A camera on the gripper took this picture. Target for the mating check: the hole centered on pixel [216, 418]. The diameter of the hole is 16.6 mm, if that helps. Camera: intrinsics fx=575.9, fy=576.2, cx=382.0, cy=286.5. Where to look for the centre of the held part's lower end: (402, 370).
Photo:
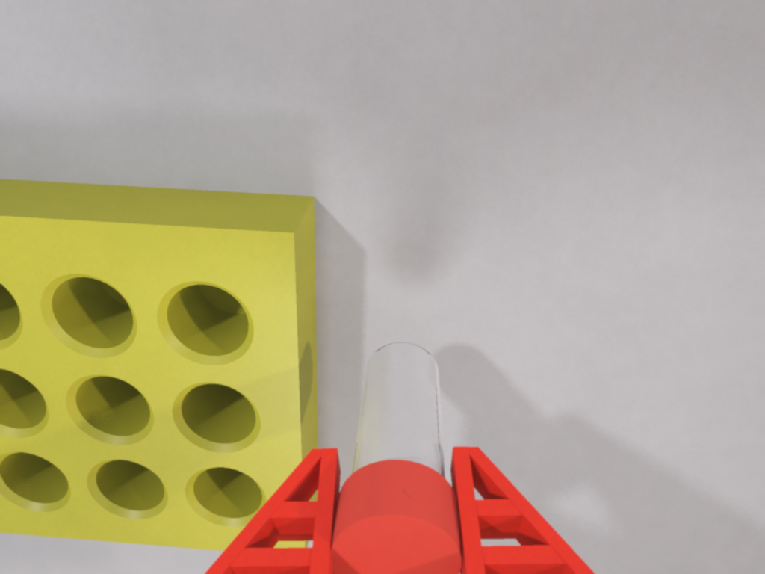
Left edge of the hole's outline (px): (179, 408)
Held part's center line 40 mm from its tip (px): (396, 538)
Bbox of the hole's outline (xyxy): [178, 387, 254, 448]
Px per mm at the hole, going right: 4.7
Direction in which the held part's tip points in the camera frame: [0.05, -0.45, 0.89]
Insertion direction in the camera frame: [0.06, -0.45, 0.89]
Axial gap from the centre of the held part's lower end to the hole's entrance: 1.5 mm
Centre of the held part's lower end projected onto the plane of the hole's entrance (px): (402, 366)
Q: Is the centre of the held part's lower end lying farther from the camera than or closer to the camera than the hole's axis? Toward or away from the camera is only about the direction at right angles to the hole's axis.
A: Closer
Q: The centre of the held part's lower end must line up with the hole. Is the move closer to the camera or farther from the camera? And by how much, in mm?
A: Farther, 26.5 mm
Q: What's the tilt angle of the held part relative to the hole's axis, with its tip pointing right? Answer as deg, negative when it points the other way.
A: -1
